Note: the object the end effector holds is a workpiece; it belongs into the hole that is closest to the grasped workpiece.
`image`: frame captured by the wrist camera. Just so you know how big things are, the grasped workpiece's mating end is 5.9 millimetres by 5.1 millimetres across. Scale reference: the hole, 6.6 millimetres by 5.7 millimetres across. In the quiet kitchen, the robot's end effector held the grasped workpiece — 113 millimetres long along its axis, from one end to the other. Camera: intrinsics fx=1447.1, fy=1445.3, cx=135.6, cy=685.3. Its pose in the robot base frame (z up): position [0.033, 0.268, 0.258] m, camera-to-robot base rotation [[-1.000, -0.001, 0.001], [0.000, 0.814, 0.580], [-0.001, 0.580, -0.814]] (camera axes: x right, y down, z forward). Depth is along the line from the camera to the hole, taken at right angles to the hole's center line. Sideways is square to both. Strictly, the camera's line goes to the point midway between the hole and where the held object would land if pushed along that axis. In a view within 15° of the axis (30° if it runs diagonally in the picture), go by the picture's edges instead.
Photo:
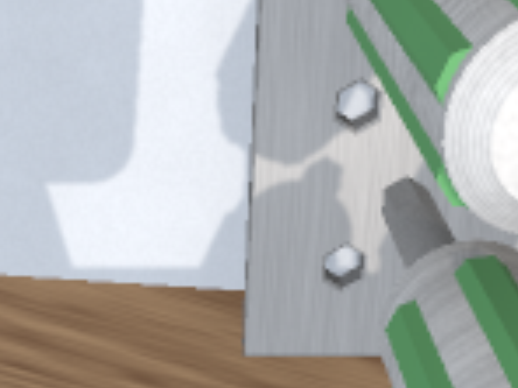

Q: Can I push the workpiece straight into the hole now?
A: Yes. It's lined up and straight, so slide it straight in.

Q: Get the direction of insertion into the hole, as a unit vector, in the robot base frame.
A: [0.00, 0.00, -1.00]

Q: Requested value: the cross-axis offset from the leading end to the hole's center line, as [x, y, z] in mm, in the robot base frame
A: [0.0, -0.1, 0.0]

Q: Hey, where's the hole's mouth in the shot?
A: [358, 106]

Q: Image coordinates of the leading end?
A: [404, 200]

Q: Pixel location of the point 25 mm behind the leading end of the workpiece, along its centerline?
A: [440, 273]

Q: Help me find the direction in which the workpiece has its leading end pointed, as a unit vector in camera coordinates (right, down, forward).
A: [0.00, -0.58, 0.81]

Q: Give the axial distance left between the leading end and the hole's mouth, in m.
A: 0.0433 m

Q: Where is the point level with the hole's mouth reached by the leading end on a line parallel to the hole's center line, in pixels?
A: [358, 107]

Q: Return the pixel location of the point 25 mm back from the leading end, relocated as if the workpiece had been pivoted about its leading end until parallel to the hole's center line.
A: [439, 273]
